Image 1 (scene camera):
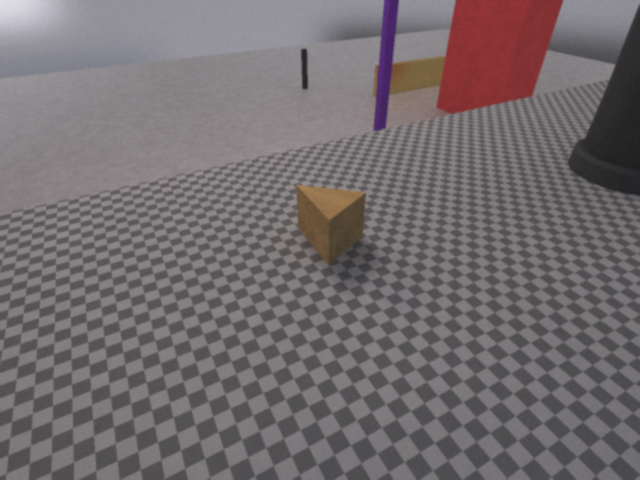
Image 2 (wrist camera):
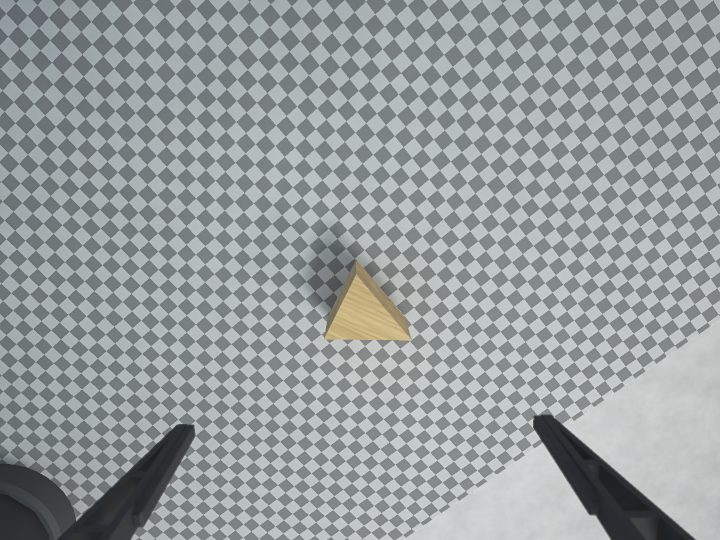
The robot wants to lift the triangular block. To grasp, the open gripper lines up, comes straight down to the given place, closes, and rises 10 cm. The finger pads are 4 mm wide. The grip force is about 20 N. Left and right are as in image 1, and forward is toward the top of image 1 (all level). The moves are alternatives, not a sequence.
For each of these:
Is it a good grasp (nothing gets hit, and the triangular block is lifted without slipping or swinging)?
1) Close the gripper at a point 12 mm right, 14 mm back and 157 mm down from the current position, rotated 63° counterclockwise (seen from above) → No
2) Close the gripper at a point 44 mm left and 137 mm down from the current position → No
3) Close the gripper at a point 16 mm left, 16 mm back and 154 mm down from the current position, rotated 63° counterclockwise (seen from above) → Yes
